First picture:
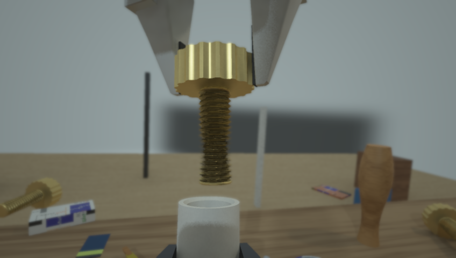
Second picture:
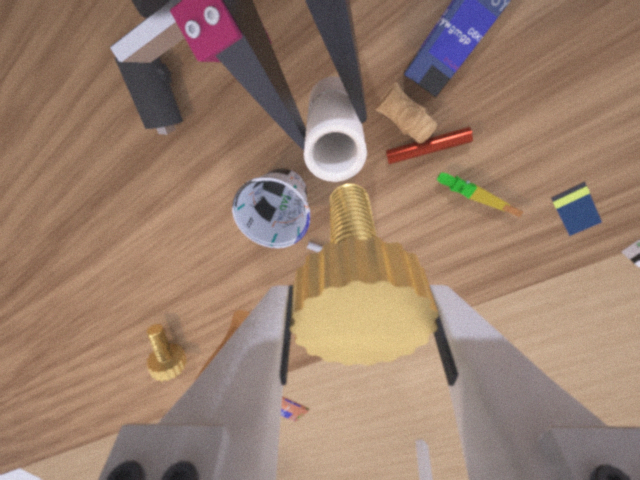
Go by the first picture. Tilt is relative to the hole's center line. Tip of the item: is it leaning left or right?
Right.
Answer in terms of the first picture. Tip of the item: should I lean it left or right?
Left.
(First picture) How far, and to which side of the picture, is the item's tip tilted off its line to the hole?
2° to the right
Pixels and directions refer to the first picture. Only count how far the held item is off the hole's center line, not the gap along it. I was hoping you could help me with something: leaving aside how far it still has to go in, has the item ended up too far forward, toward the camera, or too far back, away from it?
back
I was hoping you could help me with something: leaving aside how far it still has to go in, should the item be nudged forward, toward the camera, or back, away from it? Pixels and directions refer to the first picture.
forward
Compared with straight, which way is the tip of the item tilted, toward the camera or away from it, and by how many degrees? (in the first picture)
Away from the camera, 2°
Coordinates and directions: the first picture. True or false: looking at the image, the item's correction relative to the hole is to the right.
False
